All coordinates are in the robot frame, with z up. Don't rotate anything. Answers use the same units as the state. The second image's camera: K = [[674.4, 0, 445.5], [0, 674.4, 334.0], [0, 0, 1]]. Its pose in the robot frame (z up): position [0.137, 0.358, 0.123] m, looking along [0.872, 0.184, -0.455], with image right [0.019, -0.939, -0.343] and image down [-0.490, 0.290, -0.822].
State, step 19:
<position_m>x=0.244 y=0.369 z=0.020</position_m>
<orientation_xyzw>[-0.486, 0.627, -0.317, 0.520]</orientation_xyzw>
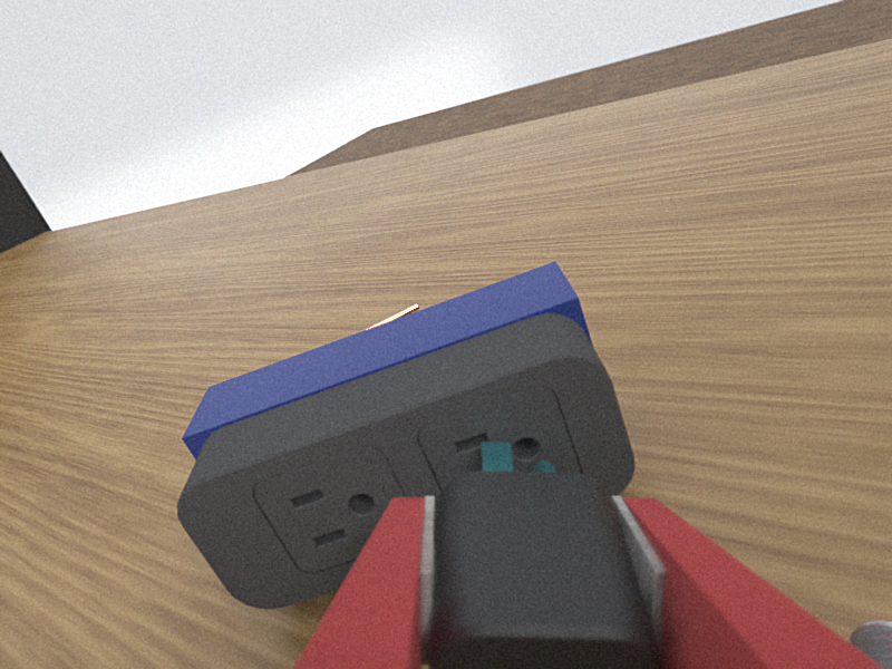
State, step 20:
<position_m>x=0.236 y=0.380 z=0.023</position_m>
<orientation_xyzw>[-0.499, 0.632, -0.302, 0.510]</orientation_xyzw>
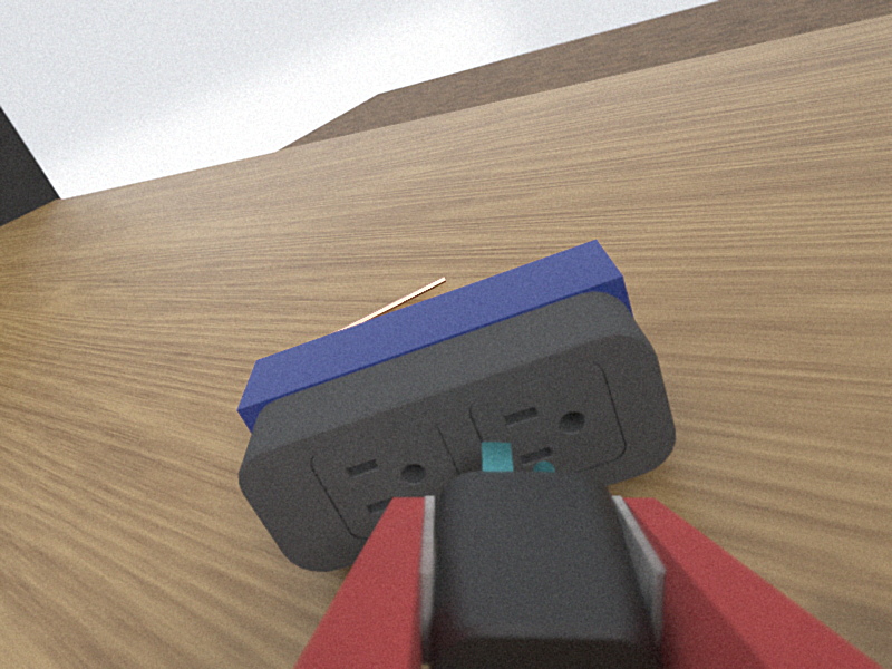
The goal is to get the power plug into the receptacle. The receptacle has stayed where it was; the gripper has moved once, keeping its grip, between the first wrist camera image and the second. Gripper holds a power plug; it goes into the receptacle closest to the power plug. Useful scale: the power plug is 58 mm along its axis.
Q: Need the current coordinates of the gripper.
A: x=0.236 y=0.380 z=0.023
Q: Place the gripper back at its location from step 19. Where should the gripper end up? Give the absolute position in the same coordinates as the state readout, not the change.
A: x=0.244 y=0.369 z=0.020
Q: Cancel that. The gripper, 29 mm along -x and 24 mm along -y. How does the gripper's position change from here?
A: x=-0.029 y=-0.024 z=0.000
